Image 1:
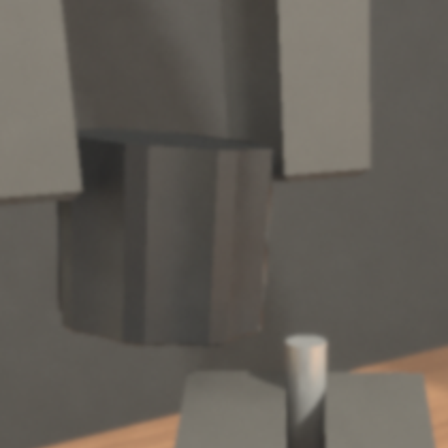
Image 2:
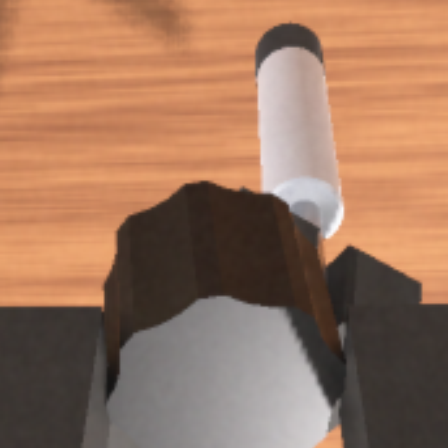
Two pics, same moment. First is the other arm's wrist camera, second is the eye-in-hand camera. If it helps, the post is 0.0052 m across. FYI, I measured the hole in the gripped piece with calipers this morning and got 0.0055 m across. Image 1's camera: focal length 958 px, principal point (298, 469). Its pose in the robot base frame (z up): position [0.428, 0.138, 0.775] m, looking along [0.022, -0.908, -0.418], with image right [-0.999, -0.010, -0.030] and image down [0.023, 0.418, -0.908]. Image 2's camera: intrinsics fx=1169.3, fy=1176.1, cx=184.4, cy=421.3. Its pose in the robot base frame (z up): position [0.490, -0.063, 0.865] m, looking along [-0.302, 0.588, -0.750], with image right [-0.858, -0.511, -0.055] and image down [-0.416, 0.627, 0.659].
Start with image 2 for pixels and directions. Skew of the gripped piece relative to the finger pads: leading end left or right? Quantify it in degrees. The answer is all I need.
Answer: Left, 5°
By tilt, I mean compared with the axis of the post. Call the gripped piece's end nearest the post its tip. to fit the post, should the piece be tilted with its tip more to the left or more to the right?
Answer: right
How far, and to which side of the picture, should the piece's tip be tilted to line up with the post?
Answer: 5° to the right
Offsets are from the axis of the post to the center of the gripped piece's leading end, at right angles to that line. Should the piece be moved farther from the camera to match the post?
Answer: Yes
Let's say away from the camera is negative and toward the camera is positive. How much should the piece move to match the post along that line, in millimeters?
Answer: -15.3 mm
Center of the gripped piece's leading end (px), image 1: (160, 320)
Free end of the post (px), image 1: (306, 341)
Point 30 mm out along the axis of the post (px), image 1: (308, 98)
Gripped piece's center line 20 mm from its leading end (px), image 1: (164, 167)
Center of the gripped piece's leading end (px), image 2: (210, 273)
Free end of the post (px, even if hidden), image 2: (316, 354)
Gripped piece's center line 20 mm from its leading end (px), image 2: (224, 374)
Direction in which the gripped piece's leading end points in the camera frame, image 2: [-0.06, -0.67, 0.74]
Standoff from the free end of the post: 1.3 mm
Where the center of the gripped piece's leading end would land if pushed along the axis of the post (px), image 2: (211, 267)
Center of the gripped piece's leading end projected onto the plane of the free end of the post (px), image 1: (160, 329)
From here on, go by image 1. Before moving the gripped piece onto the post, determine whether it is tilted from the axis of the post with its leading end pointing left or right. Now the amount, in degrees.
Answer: Left, 5°
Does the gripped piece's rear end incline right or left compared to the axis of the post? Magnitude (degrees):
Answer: Right, 5°
